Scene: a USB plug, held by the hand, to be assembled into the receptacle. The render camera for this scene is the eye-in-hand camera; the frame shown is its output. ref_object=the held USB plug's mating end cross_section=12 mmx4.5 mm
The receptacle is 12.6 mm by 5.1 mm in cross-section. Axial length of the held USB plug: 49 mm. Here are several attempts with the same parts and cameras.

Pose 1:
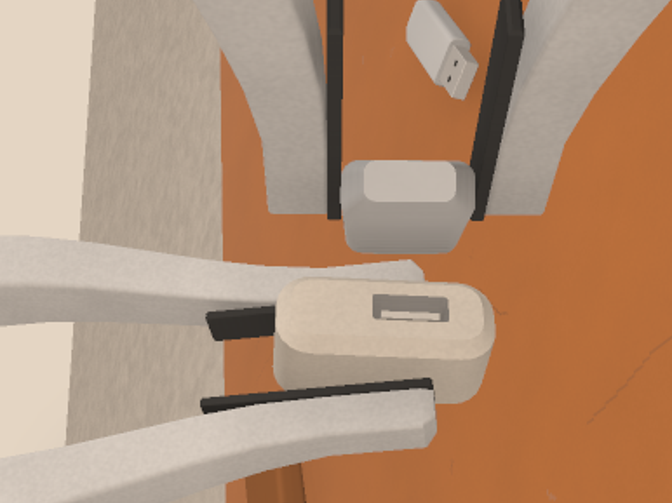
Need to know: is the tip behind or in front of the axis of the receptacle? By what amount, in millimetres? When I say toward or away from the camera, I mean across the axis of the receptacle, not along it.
Behind, 1.5 mm
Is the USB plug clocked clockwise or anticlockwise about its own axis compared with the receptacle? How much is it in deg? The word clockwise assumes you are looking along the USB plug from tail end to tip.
0.0°
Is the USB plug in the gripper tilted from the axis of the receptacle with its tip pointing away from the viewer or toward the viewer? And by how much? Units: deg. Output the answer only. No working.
Away, 31.0°
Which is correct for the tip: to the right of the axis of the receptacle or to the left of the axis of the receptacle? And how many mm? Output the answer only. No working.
Left, 3.8 mm
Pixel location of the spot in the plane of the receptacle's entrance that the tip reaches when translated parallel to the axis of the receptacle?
[389, 296]
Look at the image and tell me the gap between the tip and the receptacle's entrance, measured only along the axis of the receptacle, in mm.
14.9 mm

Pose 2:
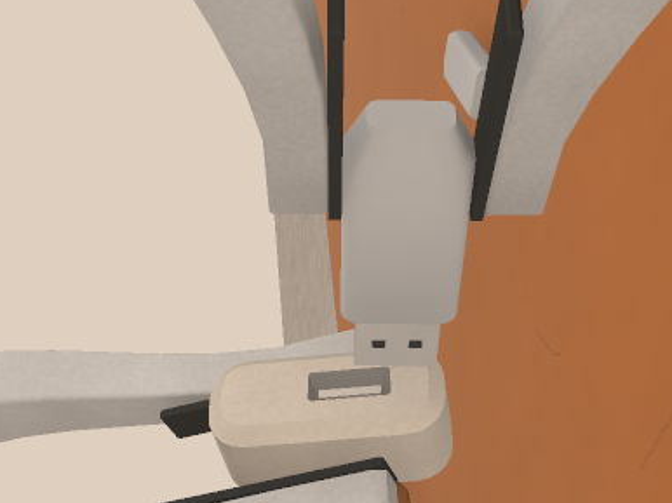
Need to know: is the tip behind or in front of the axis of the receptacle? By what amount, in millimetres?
Behind, 0.1 mm
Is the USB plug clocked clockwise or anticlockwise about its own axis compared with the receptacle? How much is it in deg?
0.0°
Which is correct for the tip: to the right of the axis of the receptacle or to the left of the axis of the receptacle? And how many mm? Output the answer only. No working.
Right, 7.6 mm
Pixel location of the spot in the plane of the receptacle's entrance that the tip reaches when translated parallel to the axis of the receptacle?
[398, 371]
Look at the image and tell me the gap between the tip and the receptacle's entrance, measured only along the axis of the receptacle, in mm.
4.6 mm

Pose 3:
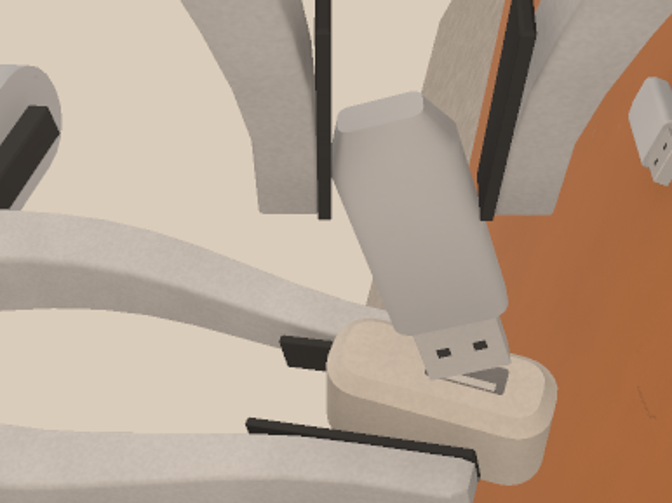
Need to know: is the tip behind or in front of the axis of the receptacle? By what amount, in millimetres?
In front, 5.5 mm
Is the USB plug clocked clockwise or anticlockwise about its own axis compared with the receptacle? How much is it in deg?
Anticlockwise, 19.5°
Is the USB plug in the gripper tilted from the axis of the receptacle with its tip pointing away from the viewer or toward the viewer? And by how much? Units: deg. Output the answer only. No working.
Toward, 1.1°
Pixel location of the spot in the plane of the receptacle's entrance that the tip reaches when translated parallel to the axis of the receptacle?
[463, 401]
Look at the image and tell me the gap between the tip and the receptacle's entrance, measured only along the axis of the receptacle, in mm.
10.6 mm
